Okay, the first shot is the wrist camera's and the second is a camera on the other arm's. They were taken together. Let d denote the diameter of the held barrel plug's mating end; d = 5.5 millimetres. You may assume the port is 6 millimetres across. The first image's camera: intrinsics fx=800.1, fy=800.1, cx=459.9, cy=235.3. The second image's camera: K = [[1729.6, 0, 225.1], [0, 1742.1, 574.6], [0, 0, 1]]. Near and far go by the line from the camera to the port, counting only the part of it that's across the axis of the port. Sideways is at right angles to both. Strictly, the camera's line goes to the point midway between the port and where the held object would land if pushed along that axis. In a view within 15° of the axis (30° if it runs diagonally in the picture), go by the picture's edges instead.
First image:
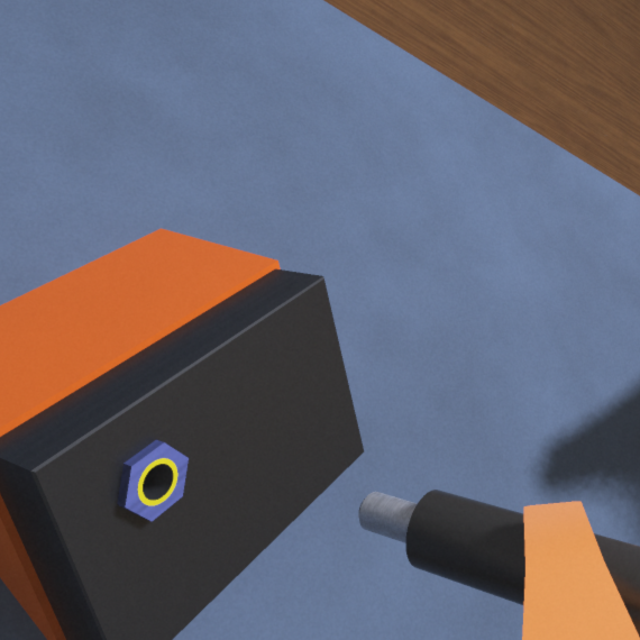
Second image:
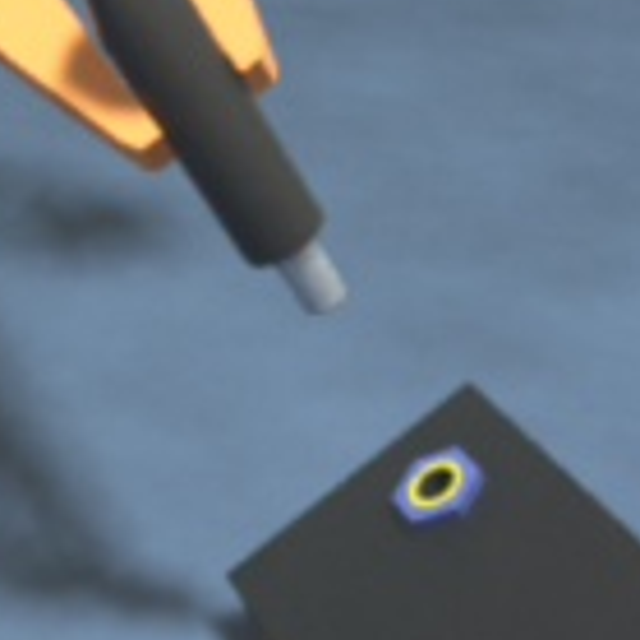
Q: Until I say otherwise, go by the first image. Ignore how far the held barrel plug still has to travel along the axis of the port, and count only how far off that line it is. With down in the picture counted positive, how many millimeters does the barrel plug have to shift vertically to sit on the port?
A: 6.7 mm
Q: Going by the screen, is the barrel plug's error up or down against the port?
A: The error is up on the screen.
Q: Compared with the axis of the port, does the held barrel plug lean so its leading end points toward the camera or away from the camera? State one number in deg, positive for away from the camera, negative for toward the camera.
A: 1
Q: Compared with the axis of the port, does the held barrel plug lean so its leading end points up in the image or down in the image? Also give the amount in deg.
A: down, 1°
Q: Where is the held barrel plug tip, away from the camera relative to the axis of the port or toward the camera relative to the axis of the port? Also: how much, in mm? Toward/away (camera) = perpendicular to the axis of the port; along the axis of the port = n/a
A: away, 4.1 mm
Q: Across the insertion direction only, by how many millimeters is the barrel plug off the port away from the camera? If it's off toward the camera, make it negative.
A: +4.1 mm
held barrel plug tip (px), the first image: (367, 509)
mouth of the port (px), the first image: (158, 481)
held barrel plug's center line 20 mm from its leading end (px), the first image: (483, 546)
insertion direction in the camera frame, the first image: [-0.84, -0.09, 0.53]
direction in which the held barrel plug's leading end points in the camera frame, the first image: [-0.84, -0.06, 0.54]
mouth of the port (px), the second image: (435, 483)
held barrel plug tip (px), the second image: (326, 303)
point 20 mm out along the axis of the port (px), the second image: (366, 384)
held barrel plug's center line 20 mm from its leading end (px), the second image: (244, 174)
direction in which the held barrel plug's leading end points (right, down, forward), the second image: [0.49, 0.61, 0.62]
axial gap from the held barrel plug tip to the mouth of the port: 38.4 mm
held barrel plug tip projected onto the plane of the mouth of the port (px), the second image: (466, 507)
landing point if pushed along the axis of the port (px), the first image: (192, 449)
